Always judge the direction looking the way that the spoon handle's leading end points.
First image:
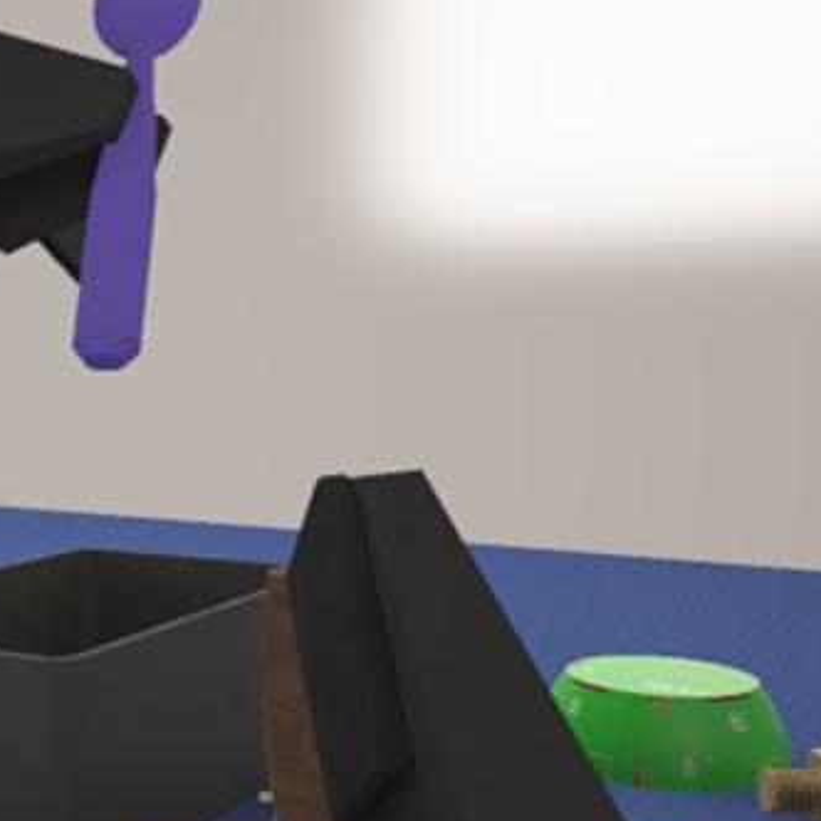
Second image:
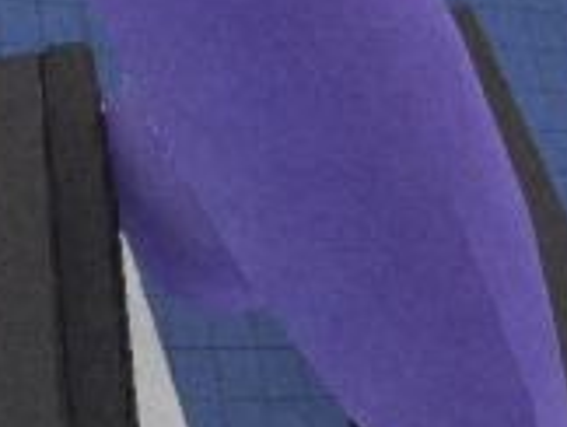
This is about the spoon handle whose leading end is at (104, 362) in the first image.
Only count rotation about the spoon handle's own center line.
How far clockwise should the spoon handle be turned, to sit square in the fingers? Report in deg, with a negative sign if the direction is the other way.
22

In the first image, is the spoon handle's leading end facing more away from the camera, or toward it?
toward
